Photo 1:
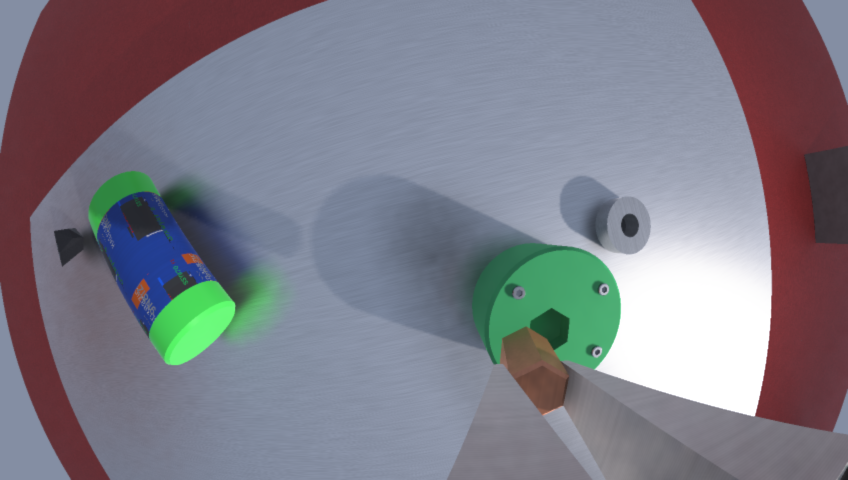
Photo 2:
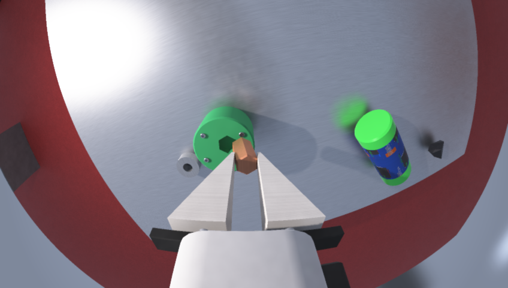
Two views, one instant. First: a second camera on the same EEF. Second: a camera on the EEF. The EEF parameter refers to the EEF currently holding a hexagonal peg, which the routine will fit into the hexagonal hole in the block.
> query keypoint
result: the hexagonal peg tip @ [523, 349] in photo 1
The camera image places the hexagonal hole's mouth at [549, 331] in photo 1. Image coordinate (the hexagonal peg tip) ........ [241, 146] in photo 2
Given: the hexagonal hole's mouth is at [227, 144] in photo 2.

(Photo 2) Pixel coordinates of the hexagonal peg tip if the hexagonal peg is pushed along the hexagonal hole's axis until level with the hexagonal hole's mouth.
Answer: [241, 141]

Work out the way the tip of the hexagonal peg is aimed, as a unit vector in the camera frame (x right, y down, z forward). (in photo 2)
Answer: [-0.20, -0.44, 0.87]

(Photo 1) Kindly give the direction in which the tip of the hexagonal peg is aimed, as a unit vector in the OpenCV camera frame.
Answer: [0.17, -0.02, 0.98]

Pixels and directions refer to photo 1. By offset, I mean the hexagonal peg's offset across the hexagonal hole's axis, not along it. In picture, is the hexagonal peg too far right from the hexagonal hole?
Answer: No

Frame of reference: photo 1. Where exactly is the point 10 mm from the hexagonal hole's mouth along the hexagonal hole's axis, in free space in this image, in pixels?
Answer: [559, 340]

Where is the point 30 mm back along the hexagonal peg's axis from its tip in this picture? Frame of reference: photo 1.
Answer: [536, 389]

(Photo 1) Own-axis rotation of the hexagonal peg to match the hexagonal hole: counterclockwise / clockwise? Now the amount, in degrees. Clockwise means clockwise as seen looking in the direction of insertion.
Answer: counterclockwise, 1°

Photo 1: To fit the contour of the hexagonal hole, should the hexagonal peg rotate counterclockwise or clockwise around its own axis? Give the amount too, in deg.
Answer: counterclockwise, 1°

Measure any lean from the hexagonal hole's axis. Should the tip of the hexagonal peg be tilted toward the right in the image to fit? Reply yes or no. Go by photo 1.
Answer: no

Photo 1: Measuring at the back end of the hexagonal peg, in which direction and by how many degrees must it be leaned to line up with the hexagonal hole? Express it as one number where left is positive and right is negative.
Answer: -9°

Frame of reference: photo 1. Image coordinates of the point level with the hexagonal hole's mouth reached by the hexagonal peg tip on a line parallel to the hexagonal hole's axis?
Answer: [516, 341]

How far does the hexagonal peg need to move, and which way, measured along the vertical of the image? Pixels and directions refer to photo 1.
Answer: 3 mm toward the top

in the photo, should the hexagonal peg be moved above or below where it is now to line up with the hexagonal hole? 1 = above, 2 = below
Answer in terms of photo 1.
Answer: 1

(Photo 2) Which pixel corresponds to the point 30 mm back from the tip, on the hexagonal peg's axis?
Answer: [246, 164]

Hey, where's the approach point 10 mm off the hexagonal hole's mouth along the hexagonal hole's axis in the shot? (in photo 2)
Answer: [226, 149]

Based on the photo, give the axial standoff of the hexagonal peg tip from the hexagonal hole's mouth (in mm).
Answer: 9 mm
